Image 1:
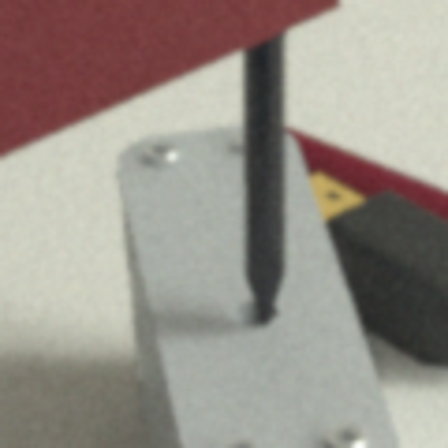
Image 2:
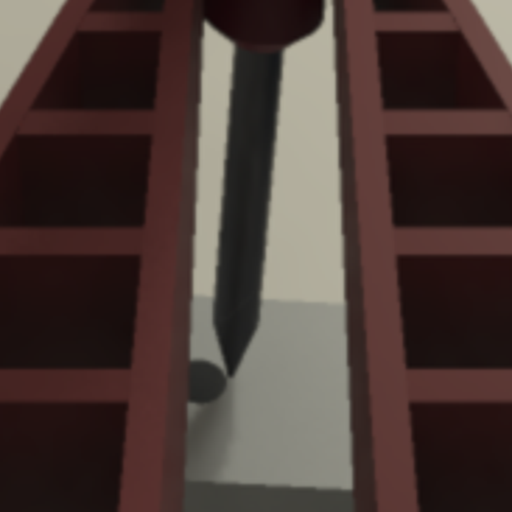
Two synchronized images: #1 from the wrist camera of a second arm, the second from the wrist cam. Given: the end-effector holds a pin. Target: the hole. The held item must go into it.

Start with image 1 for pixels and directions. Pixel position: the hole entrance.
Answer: (254, 313)
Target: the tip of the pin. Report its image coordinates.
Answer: (264, 325)
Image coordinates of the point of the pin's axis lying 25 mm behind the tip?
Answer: (264, 89)
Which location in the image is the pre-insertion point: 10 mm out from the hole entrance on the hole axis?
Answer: (248, 223)
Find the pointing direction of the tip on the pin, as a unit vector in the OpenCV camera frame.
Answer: [0.01, 0.76, 0.65]
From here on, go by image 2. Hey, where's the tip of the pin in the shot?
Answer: (230, 375)
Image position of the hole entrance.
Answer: (198, 381)
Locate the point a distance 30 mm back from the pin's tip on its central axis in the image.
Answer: (257, 71)
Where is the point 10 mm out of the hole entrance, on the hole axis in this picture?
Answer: (205, 290)
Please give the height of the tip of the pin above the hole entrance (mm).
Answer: 0.2 mm
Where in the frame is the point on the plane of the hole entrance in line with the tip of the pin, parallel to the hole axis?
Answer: (230, 376)
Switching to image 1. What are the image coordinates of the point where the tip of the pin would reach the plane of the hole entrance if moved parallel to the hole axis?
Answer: (264, 326)
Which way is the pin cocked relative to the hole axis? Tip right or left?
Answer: Left
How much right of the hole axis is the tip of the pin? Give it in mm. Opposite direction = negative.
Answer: 1.0
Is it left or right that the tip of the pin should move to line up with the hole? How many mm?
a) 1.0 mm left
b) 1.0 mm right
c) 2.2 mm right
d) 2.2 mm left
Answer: a
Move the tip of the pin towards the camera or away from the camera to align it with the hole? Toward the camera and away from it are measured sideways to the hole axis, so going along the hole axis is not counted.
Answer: Away
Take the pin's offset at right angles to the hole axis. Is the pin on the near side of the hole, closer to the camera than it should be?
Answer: Yes
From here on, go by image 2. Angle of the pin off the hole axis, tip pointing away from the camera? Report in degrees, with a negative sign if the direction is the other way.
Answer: -3
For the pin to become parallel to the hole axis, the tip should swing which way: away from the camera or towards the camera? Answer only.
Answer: Away
